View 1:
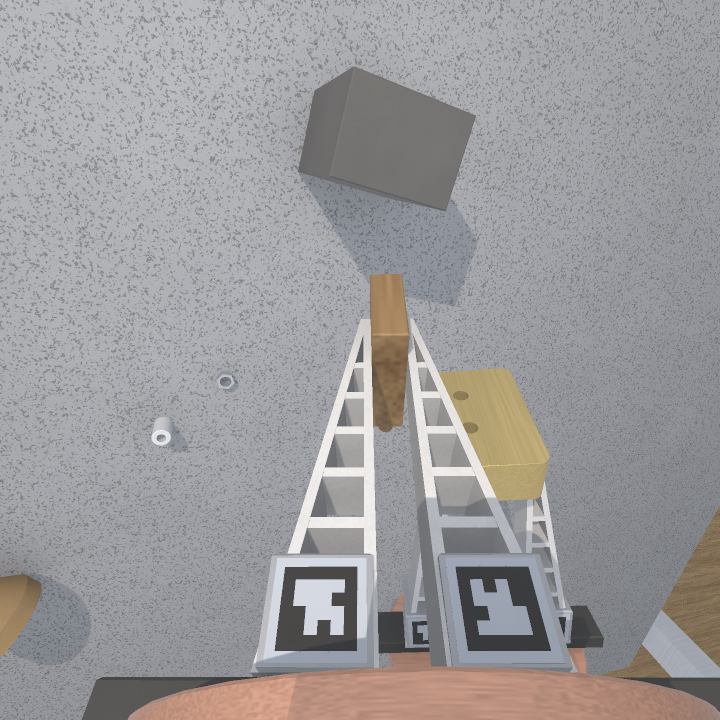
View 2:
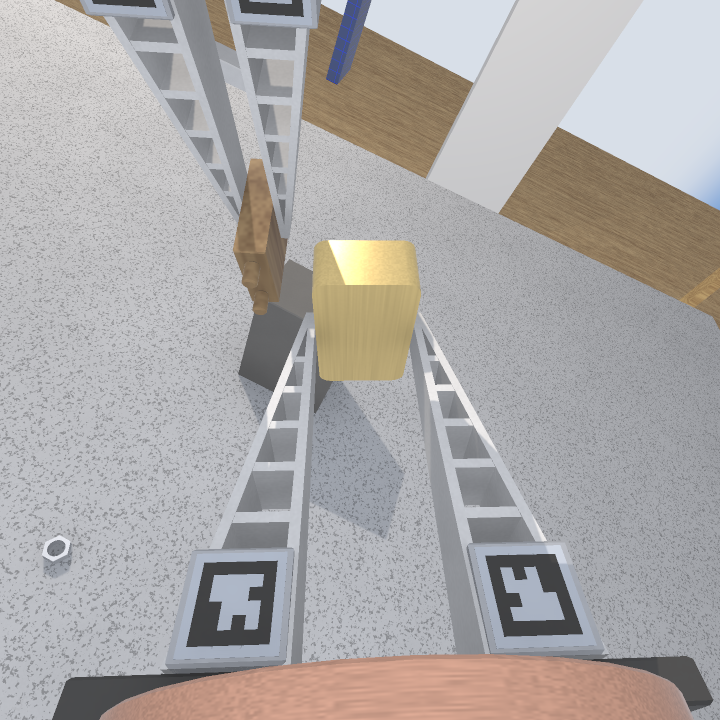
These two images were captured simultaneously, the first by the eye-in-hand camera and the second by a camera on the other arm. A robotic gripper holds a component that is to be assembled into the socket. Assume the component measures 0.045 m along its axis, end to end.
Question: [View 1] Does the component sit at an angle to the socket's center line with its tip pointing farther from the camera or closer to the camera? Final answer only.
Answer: Farther
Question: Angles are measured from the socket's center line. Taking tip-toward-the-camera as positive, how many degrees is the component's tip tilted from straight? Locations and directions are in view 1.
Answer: -9 degrees
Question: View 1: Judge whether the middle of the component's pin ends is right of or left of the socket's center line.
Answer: Left
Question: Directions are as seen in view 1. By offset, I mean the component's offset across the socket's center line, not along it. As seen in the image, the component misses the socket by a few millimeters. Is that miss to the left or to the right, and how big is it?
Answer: To the left, 27.6 mm
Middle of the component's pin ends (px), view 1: x=384, y=408
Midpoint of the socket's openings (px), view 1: x=465, y=410
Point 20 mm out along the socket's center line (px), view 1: x=467, y=362
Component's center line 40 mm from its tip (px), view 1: x=387, y=316
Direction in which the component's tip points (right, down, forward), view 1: [0.01, 0.74, 0.68]
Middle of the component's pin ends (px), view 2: x=254, y=299
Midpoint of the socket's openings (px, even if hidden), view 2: x=340, y=300
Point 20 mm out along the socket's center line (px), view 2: x=340, y=254
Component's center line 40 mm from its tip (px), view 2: x=270, y=202
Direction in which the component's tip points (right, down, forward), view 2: [-0.05, 0.92, -0.39]
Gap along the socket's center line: 1.8 mm
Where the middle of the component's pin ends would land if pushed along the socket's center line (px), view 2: x=254, y=304
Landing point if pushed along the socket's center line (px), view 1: x=384, y=412
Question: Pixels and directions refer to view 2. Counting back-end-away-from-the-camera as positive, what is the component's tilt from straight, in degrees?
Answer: -9 degrees
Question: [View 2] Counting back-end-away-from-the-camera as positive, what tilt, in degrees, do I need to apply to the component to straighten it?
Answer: 9 degrees
